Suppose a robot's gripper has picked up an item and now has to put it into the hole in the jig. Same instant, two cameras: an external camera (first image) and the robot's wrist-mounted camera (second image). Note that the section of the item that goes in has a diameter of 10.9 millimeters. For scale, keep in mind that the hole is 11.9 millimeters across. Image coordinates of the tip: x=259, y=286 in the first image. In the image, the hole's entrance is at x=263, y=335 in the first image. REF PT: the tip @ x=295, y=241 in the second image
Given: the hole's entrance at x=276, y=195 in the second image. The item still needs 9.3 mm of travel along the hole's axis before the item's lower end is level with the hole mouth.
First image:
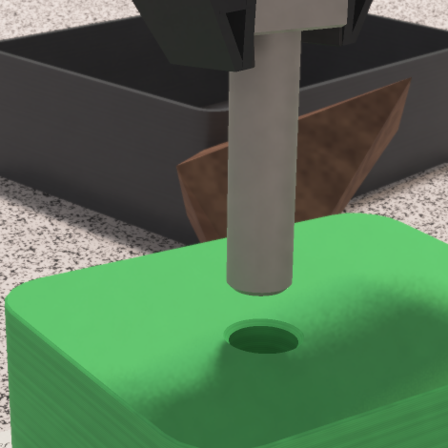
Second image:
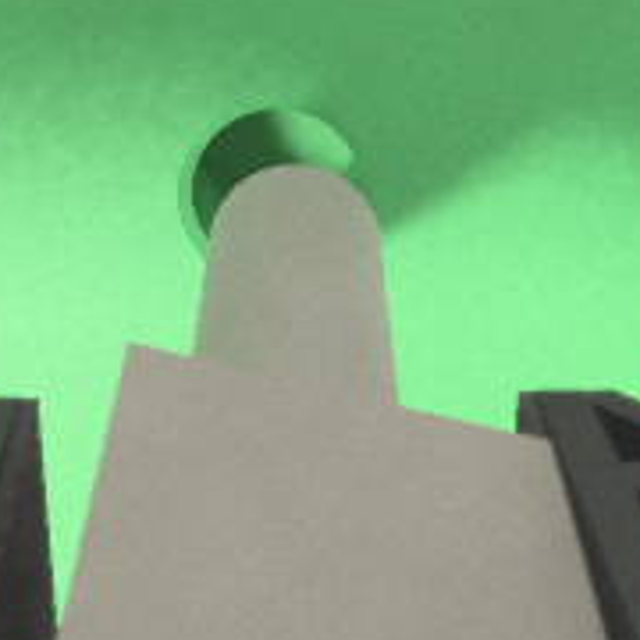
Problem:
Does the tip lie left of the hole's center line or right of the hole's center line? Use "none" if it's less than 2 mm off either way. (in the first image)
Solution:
none
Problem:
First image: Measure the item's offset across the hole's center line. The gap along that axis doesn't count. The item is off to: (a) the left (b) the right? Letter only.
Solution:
a
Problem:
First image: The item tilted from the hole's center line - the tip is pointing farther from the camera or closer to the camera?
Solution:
Closer
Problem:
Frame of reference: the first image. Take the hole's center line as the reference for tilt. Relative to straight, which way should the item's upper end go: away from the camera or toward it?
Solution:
Its upper end should go toward the camera.
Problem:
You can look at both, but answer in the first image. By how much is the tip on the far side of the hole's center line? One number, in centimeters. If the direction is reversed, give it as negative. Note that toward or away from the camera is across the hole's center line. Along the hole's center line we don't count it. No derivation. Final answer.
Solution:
-0.05
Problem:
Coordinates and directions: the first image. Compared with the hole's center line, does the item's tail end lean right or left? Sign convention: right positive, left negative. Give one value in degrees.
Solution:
-1
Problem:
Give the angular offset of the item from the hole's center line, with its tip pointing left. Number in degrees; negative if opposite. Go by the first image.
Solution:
-1
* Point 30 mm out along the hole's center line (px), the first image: x=271, y=166
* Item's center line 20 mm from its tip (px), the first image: x=262, y=169
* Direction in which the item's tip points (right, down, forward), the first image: [-0.04, 0.91, 0.40]
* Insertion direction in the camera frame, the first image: [-0.05, 0.90, 0.44]
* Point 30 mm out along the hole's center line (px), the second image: x=278, y=342
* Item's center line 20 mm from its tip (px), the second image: x=292, y=361
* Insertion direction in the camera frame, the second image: [-0.01, -0.34, 0.94]
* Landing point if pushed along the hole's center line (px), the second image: x=293, y=203
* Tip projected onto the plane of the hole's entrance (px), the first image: x=256, y=336
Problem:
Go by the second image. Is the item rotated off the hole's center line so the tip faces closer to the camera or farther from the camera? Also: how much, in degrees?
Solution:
2 deg closer
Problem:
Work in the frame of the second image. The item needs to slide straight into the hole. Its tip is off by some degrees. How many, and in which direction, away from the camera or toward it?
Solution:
2 degrees, toward the camera.
